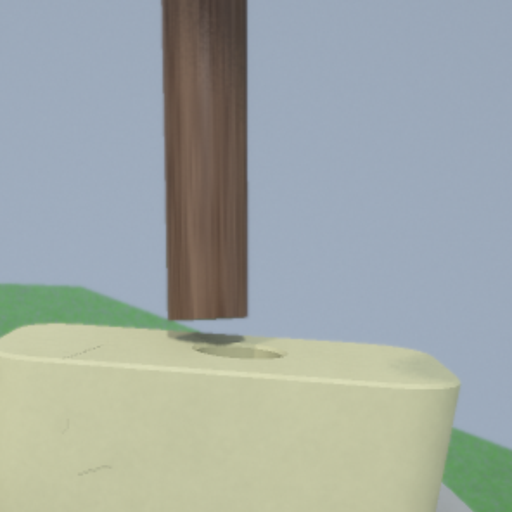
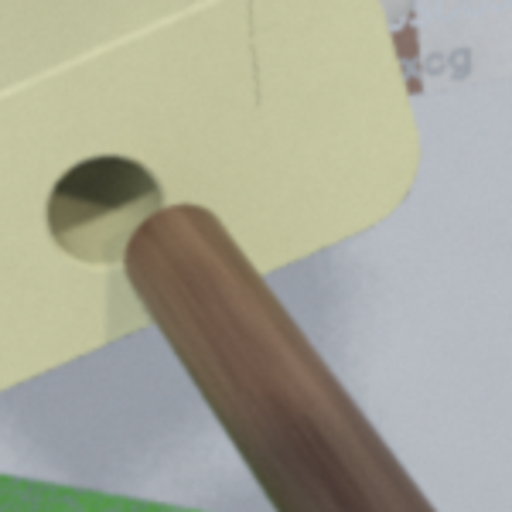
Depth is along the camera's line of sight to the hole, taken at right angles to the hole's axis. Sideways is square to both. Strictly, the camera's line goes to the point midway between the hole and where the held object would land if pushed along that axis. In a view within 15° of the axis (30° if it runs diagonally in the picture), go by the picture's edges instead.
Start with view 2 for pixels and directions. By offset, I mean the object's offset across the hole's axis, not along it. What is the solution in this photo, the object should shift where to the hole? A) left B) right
A

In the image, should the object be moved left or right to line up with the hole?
Left

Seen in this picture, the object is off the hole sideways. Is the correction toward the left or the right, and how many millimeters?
Toward the left, 3.2 mm

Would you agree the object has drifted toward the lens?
No

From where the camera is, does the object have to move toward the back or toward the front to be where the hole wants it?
front

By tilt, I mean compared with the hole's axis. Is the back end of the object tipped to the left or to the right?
right

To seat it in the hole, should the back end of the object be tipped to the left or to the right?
left

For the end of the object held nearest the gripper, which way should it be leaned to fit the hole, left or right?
left

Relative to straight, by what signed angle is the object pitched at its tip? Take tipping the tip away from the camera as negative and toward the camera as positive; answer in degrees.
+8.5°

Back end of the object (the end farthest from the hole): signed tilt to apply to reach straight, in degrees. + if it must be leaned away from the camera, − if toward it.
-8.5°
